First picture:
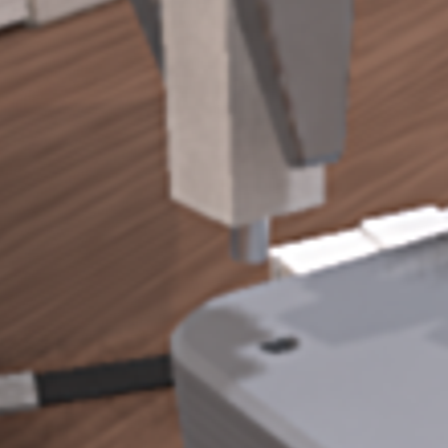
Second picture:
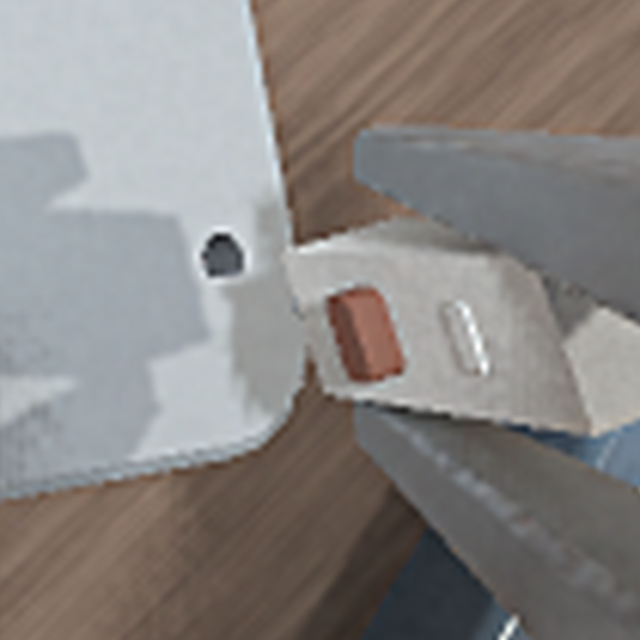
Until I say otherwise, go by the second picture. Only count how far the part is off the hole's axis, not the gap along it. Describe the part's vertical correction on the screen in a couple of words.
Move it up

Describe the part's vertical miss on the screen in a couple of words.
Too far down

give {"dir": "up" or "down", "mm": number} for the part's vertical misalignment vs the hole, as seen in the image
{"dir": "down", "mm": 2.9}

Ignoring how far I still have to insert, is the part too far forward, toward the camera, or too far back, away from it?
It's too far back.

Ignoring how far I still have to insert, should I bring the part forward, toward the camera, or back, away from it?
I should bring it forward.

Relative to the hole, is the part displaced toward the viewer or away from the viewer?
Away from the viewer

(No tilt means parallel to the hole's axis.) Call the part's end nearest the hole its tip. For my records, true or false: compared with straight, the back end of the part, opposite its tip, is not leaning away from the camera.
True

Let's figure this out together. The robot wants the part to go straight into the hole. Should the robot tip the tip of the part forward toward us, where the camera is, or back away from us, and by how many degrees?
Forward toward us, 4 degrees.

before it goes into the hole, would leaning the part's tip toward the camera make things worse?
no
